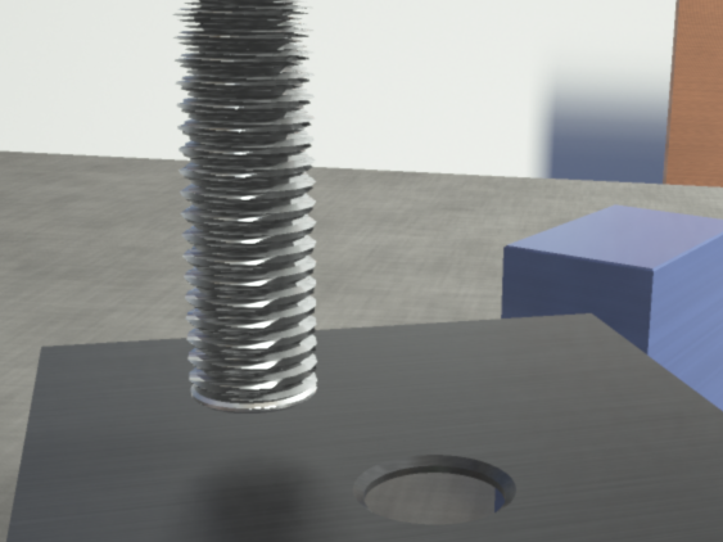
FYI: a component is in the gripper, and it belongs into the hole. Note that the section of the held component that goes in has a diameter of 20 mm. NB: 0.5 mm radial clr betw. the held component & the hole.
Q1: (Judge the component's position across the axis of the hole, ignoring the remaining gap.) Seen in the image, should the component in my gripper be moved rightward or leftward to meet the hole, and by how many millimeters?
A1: Rightward, 27 mm
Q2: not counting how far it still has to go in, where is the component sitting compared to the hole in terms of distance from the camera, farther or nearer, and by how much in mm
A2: farther, 19 mm
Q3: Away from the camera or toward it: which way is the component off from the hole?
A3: away
